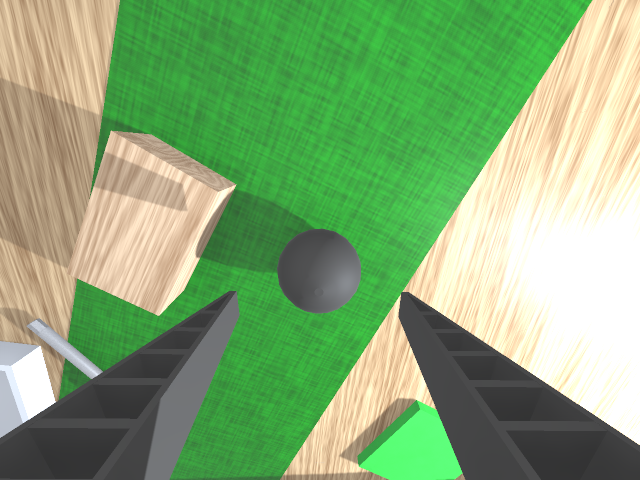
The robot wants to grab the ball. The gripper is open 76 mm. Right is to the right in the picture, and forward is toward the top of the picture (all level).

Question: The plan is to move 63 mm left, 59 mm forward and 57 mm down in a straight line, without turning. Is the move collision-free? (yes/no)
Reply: no
